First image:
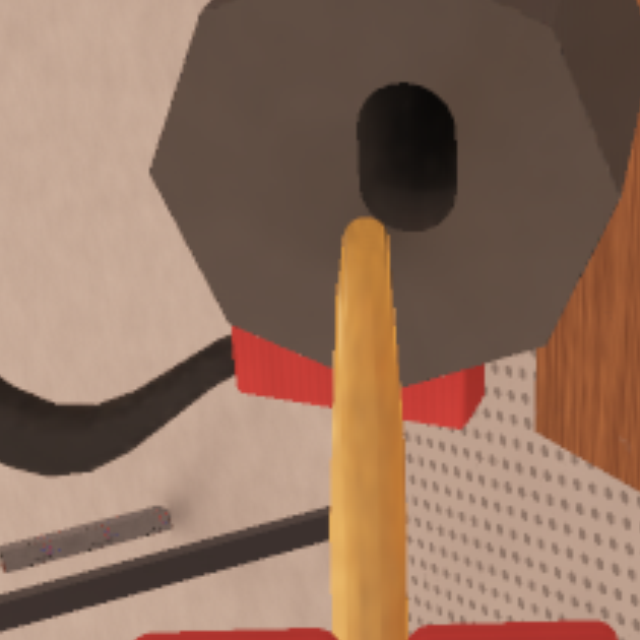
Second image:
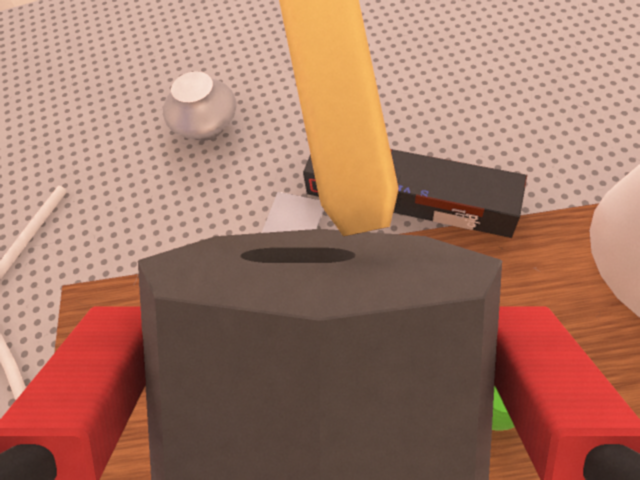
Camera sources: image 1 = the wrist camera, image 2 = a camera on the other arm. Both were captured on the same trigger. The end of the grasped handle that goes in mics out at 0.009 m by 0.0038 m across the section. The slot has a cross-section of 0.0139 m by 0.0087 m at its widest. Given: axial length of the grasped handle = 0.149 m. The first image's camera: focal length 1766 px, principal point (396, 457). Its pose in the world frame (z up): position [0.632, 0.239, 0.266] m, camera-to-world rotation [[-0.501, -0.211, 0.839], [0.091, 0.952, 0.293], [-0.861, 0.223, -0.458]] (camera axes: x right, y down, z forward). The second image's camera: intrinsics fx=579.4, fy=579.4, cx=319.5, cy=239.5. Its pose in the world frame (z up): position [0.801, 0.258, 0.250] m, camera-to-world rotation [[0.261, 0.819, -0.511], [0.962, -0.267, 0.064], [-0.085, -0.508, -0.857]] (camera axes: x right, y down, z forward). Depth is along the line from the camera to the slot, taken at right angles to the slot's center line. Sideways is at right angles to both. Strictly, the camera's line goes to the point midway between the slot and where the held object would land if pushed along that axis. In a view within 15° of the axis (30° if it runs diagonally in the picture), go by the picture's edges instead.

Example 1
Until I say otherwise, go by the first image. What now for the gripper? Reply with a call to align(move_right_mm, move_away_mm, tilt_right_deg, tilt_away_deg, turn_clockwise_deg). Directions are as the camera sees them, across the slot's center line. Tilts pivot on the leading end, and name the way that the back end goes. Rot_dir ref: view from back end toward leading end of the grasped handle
align(-0.1, -8.7, -7, 16, -8)
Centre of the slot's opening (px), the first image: (407, 159)
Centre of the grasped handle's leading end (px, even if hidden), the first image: (361, 256)
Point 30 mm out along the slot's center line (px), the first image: (329, 322)
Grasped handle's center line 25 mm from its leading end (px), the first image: (363, 341)
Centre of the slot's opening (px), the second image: (298, 254)
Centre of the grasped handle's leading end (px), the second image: (366, 231)
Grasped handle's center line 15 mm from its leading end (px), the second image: (339, 103)
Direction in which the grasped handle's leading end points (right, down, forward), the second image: [0.20, 0.98, -0.03]
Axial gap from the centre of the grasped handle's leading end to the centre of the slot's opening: 3.5 mm
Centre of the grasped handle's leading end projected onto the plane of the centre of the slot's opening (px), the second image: (365, 261)
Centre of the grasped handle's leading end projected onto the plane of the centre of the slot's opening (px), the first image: (369, 239)
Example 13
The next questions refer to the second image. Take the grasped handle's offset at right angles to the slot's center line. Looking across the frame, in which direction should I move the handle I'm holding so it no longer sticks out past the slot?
To the left.
